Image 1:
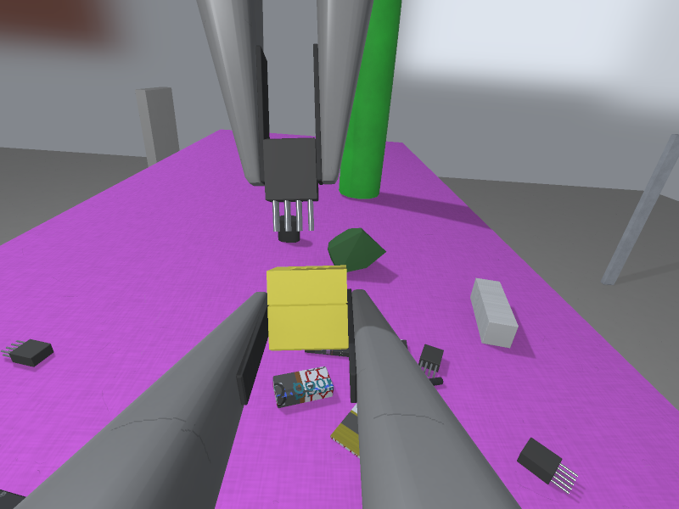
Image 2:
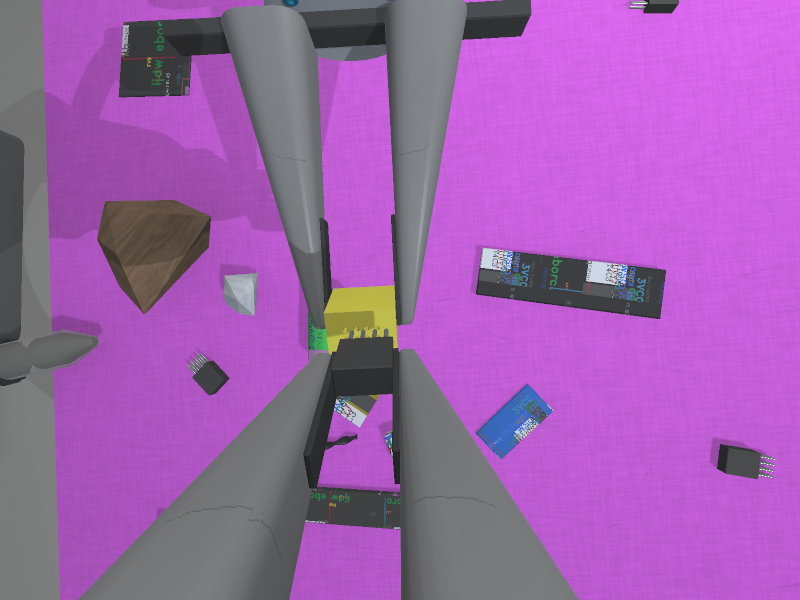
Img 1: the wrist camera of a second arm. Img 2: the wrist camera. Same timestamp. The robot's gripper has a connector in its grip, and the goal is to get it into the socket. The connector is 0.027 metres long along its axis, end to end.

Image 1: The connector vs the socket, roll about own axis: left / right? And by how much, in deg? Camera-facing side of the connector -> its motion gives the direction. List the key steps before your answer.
Across its leading end, its midline runs from [275, 231] to [313, 230]
Matched to the socket, that would run from [275, 231] to [313, 230]
So it's rolled about 0°
Answer: 0°

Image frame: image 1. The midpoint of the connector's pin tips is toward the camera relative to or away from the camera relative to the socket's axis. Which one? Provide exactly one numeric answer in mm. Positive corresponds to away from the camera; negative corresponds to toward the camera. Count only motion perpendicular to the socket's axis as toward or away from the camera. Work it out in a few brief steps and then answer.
Image 1: leading end at [294, 231], socket at [309, 267]
Image 2: leading end at [369, 336], socket at [361, 333]
Let g be the gap along the axis, d the offset away from image 1's camera, and s the offset to the right in image 1
s ≈ -4.3 mm
In image 1 it looks 11.3 mm out along the axis: 1.0 g + 0.07 d = 11.3
In image 2 it looks 0.4 mm out along the axis: 0.45 g + 0.84 d + 0.31 s = 0.4
Solving: g = 11.6 mm, d = -4.1 mm
Answer: -4.1

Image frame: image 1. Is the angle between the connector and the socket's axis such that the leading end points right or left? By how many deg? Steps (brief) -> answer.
Leading end at [294, 231]
20 mm back along its center line: [291, 164]
If it were straight, that would be at [292, 164]
The difference has a component of 0.2 px left
At about 3.36 px/mm, that's 0.2 / 3.36 = 0.1 mm
Its tail end leans asin(0.1 / 20) = 0° that way
Answer: 0°

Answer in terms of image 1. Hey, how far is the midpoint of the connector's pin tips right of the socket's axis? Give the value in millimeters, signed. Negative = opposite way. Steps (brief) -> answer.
Leading end at [294, 231], socket at [309, 267]
Gap along the axis ≈ 11.6 mm
Pushed straight in, it lands at [295, 269]
Its miss has a component of 14.0 px left
Scale that way ≈ 3.23 px/mm
Offset = 14.0 / 3.23 = 4.3 mm
Answer: -4.3
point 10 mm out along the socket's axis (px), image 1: [308, 236]
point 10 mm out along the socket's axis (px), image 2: [359, 348]
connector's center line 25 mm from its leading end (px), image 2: [363, 378]
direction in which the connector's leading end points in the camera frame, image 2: [-0.01, -0.34, 0.94]
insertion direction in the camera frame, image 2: [-0.01, -0.37, 0.93]
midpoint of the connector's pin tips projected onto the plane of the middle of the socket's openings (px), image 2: [371, 320]

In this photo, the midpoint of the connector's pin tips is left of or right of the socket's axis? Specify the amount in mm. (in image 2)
right, 2.7 mm

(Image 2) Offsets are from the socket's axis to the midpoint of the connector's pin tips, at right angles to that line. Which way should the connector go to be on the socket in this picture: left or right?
left

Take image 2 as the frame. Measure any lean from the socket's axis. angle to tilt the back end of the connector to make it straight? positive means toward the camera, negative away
-2°

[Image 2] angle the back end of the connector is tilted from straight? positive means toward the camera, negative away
+2°
